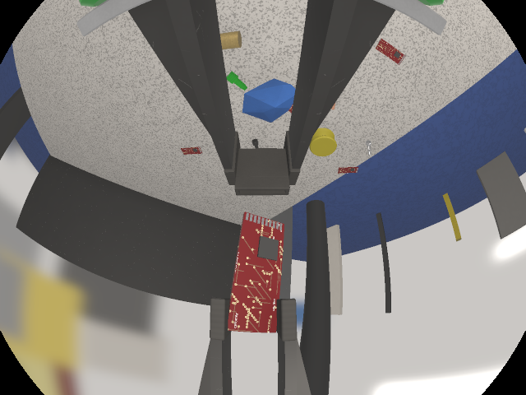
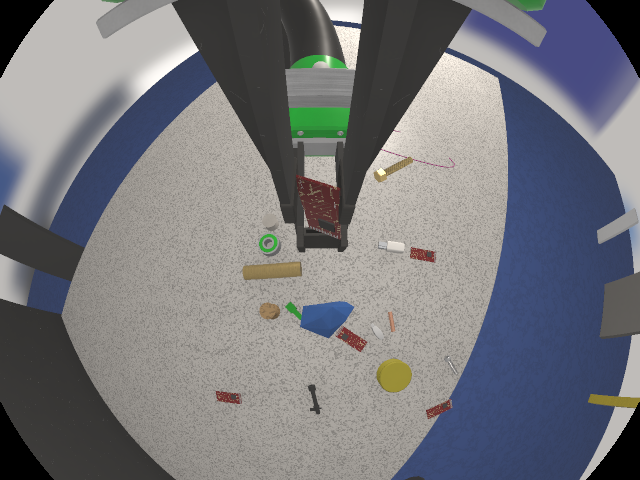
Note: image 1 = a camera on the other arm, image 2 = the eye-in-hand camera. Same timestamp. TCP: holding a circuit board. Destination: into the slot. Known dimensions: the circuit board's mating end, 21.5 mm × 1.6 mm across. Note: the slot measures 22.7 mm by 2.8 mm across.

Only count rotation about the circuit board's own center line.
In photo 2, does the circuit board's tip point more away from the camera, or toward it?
Away
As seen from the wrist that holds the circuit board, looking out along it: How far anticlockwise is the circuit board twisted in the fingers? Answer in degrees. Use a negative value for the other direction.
-24
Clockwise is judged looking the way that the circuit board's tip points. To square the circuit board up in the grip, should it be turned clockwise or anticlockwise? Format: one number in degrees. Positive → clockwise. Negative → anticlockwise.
-24
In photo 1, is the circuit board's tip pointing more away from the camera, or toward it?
Away
